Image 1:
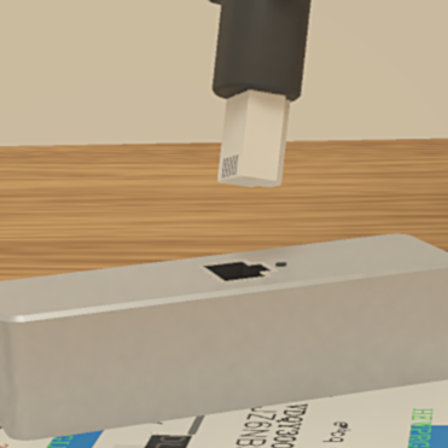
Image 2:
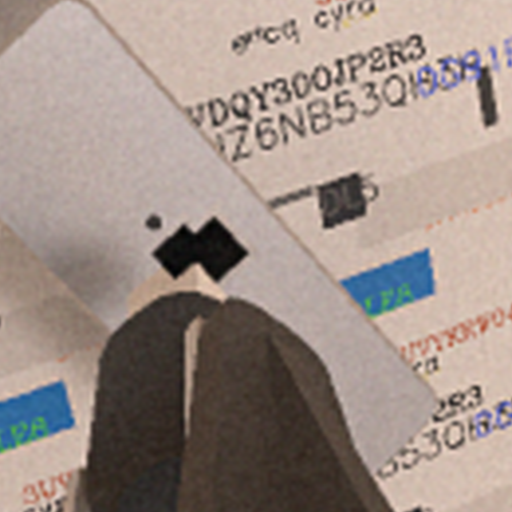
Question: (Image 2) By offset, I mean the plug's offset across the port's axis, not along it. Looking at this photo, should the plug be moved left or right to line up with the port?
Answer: It should be moved right.

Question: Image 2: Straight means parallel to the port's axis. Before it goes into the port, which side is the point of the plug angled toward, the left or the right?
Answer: It's angled toward the right.

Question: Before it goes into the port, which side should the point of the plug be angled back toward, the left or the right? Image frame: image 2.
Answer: It should be angled back toward the left.
